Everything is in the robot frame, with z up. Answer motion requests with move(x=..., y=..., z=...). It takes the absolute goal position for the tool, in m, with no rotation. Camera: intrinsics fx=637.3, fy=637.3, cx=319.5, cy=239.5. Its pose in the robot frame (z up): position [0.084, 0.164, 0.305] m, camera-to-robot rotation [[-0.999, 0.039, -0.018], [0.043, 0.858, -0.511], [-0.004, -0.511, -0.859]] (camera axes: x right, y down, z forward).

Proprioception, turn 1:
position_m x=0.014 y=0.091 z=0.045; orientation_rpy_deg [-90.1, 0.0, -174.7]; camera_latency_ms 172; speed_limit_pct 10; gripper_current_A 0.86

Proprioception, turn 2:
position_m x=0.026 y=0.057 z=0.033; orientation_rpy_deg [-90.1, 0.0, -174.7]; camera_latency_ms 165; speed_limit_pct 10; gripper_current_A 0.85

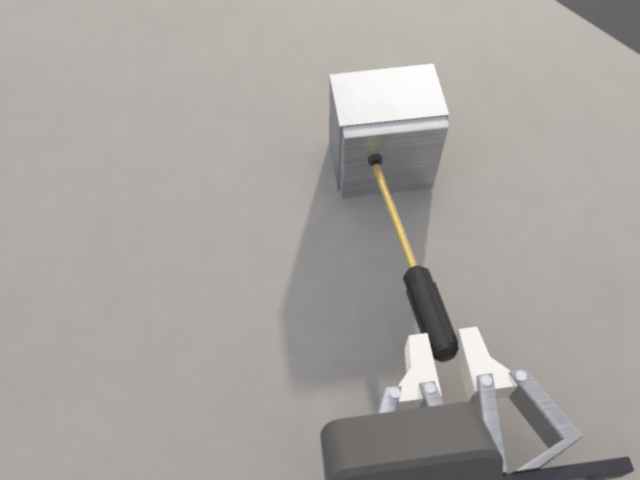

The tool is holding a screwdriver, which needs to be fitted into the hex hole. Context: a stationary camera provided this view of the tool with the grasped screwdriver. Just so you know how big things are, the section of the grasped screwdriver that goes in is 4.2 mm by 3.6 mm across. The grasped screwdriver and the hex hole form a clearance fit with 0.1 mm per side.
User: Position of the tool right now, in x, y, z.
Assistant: x=0.026 y=0.057 z=0.033

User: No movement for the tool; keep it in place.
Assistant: move(x=0.026, y=0.057, z=0.033)
